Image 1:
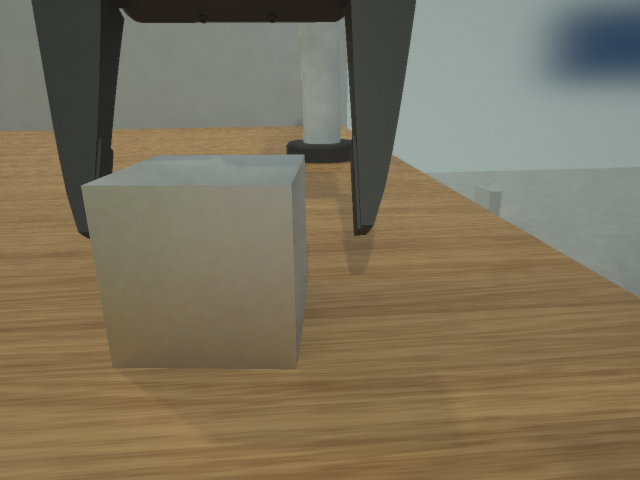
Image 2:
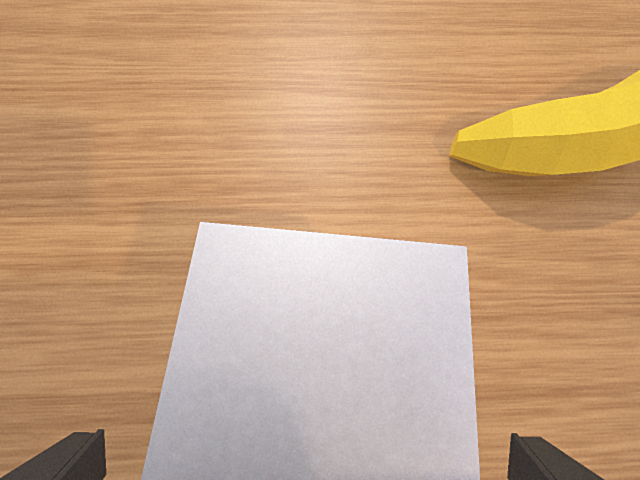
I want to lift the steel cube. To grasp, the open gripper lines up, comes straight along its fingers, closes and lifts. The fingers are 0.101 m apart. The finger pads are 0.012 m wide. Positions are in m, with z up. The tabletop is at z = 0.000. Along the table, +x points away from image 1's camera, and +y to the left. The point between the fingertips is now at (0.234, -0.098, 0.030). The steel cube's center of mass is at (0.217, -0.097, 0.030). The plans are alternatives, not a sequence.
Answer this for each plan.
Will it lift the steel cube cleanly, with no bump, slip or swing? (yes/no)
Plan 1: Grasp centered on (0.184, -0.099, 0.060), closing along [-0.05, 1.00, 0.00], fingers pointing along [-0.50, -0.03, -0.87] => no
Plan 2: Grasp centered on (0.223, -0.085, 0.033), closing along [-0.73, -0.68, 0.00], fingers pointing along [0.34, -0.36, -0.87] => no
